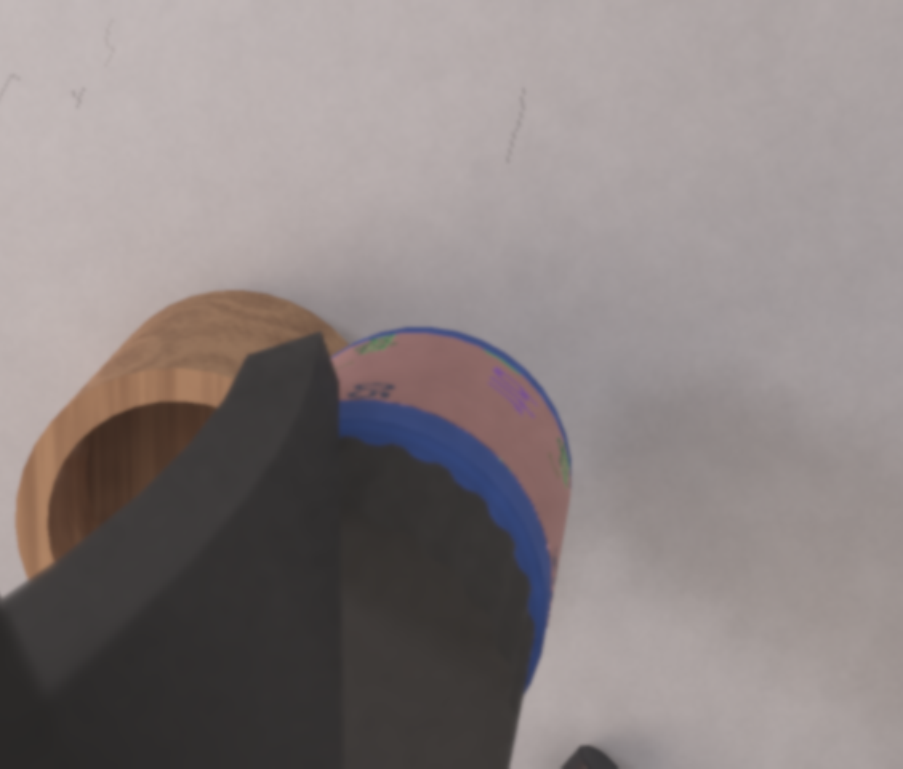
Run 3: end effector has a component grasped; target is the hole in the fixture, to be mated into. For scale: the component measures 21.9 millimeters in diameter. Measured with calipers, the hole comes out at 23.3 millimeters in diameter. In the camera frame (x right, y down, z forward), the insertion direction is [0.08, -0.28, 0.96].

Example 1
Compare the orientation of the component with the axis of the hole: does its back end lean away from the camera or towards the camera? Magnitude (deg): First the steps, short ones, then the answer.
If it were straight, the component would be seen about 19° from end-on
It's seen about 18° from end-on
Its back end leans 19 - 18 = 1° towards the camera, so its leading end points away from the camera
Answer: Towards, 1 degree
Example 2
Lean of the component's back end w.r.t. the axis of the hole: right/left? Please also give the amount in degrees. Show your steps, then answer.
Leading end at (428, 463)
30 mm back along its center line: (354, 604)
If it were straight, that would be at (403, 636)
The difference has a component of 57.2 px left
At about 17.47 px/mm, that's 57.2 / 17.47 = 3.3 mm
Its back end leans asin(3.3 / 30) = 6° that way, so its leading end points right
Answer: Left, 6 degrees
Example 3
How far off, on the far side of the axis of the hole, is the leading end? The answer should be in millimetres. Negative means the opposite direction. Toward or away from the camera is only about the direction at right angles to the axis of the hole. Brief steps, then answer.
Leading end at (428, 463), hole at (183, 533)
Gap along the axis ≈ 8.1 mm
Pushed straight in, it lands at (432, 430)
Its miss has a component of 180.8 px towards the camera
Scale that way ≈ 11.35 px/mm
Offset = 180.8 / 11.35 = 15.9 mm
Answer: -15.9
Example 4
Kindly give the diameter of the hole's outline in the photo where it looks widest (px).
278 px
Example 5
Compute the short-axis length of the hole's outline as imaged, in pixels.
253 px
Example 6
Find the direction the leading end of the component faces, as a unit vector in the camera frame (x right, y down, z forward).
[0.18, -0.22, 0.96]
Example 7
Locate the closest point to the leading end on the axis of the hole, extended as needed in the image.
(162, 572)
